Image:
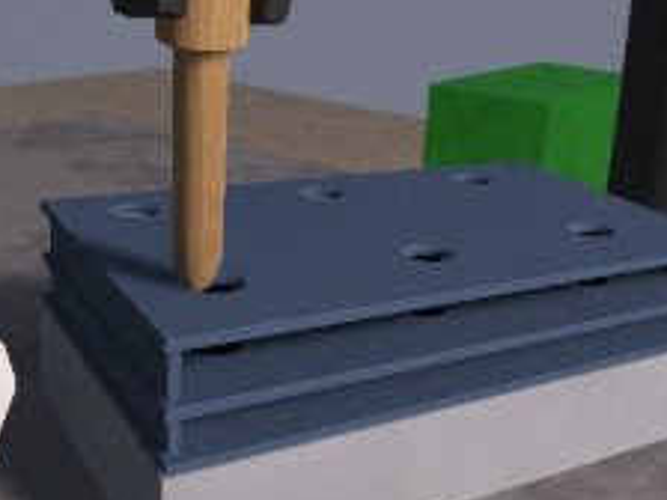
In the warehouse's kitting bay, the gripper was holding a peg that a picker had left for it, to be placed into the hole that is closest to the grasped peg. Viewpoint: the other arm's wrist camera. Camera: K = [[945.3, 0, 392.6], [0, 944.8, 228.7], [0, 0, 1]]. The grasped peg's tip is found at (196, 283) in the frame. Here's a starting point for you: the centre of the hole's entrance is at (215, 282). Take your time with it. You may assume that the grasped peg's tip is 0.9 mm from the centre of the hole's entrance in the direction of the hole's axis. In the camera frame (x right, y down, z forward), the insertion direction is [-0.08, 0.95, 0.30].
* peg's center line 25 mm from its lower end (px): (198, 198)
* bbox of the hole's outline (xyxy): [190, 273, 240, 291]
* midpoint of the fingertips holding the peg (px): (202, 21)
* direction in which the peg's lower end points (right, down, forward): [-0.11, 0.90, 0.43]
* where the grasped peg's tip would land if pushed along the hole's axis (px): (196, 286)

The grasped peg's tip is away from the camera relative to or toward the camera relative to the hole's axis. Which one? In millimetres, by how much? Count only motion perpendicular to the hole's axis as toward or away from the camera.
Can't tell exactly from this view: somewhere between 9.0 mm toward and 1.0 mm away. I'd look again from closer, or from another side.

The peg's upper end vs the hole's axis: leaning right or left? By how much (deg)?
0°

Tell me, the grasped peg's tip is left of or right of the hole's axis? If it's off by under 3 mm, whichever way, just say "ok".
left

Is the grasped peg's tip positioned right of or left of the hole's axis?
left

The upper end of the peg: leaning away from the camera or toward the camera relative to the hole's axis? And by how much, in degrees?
8° toward
